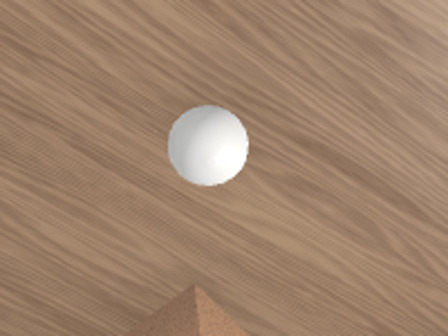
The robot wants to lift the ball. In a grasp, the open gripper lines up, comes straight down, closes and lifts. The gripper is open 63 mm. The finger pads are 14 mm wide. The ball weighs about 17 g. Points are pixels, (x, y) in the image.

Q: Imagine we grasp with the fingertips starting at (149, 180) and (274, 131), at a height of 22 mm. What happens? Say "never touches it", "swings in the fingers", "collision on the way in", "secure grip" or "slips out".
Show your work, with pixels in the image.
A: Way in: clear.
The fingers overlap it by 16 mm from their tips.
Width at the pads: 36 mm
Once gripped, the pads press on it about 10° from head-on.
Weight: about 17 g
Center of mass: (207, 145), 4 mm horizontally from the middle of where it's gripped
The pads can hold that.
Answer: secure grip
